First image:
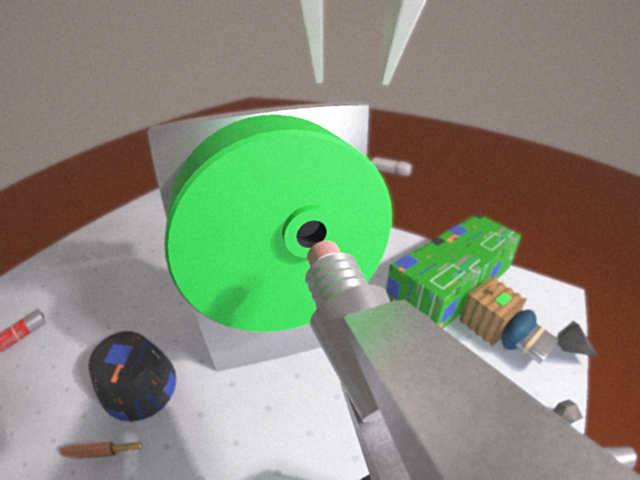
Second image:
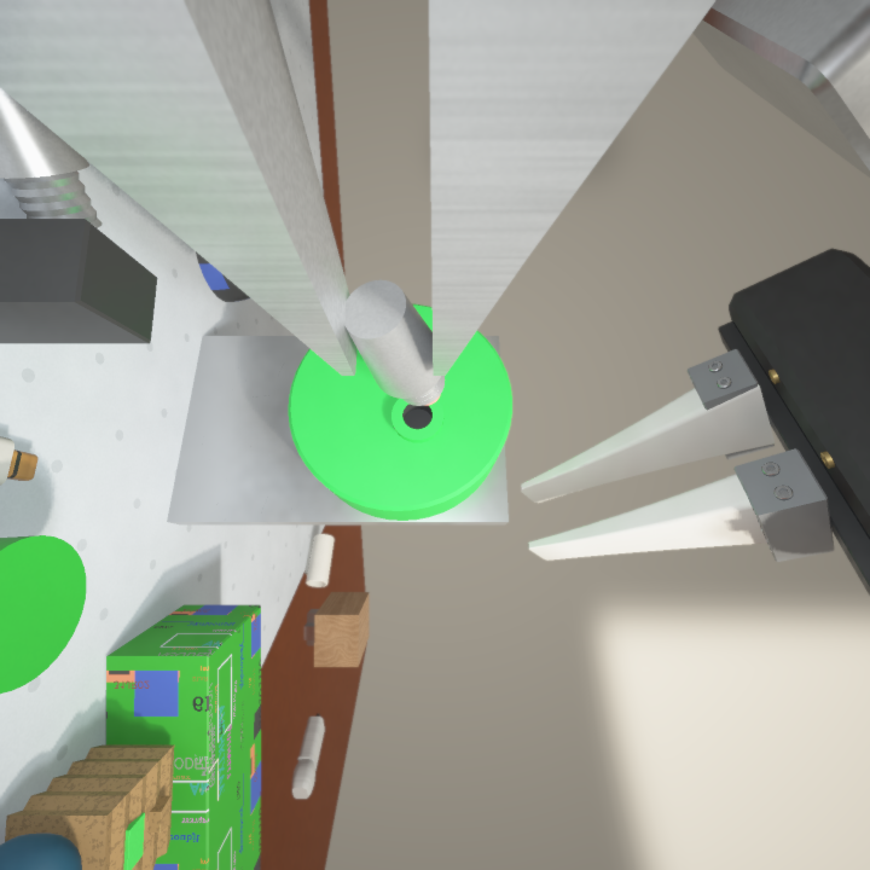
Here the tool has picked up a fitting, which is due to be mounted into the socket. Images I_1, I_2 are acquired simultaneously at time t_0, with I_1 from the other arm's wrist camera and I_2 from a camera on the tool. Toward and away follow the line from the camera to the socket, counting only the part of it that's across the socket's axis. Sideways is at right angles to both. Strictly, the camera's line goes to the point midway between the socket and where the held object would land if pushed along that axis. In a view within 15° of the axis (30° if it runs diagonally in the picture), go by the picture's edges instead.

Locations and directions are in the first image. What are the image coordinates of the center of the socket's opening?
x=311, y=234

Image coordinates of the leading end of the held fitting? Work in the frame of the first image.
x=321, y=252

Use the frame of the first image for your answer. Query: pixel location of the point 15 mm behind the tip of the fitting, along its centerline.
x=339, y=290

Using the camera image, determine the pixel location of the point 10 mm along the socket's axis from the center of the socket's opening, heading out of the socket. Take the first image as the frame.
x=320, y=249

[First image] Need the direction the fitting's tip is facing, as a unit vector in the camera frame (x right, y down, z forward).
[-0.33, -0.68, 0.65]

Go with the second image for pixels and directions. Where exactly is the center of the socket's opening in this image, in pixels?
x=417, y=415

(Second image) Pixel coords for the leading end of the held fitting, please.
x=427, y=392

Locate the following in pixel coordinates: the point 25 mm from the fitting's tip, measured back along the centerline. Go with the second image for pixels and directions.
x=406, y=359

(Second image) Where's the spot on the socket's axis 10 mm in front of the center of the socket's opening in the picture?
x=416, y=405

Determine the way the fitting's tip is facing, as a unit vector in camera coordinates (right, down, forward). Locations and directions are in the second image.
[0.23, 0.30, 0.93]

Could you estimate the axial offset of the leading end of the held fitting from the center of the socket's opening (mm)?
16.6

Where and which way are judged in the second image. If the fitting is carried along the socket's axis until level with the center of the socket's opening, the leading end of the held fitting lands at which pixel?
x=427, y=410

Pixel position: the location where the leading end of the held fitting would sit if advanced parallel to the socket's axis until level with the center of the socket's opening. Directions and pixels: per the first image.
x=306, y=226

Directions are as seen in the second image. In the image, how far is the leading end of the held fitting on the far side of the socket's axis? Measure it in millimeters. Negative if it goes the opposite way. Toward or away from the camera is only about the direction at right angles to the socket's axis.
1.6

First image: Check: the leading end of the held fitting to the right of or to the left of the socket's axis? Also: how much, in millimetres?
0.2 mm left
